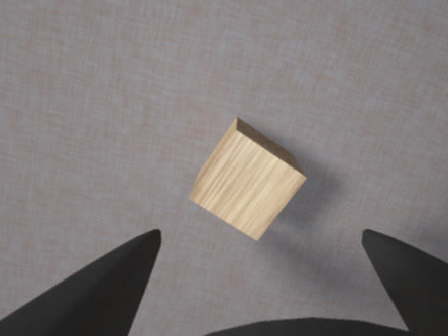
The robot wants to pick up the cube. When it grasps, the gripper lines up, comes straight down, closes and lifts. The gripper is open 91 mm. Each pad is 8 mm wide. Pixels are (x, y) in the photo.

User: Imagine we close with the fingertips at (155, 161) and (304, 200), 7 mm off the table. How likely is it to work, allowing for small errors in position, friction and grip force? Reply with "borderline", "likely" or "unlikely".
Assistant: likely
